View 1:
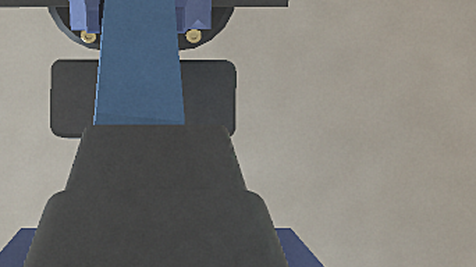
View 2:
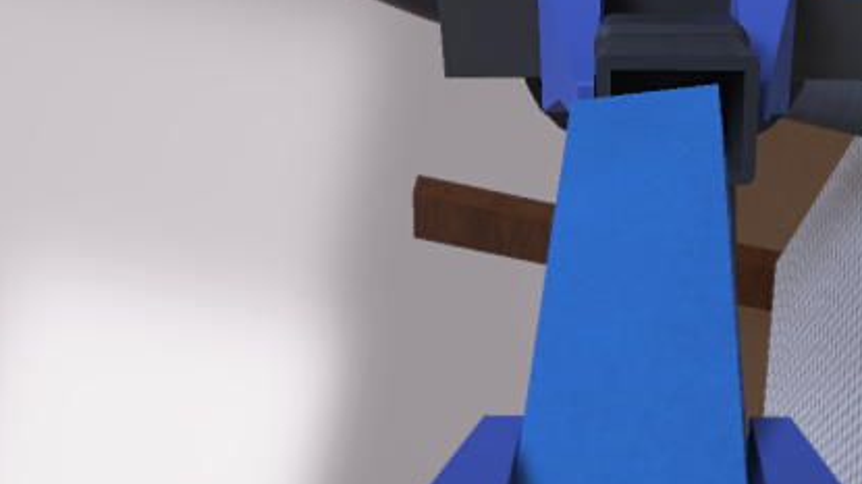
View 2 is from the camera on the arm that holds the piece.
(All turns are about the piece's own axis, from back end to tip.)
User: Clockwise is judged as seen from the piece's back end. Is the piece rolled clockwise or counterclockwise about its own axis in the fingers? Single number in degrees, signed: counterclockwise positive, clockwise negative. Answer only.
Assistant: 8

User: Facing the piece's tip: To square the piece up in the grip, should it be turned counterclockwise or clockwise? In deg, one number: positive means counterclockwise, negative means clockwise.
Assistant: 8

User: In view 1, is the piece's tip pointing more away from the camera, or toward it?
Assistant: toward
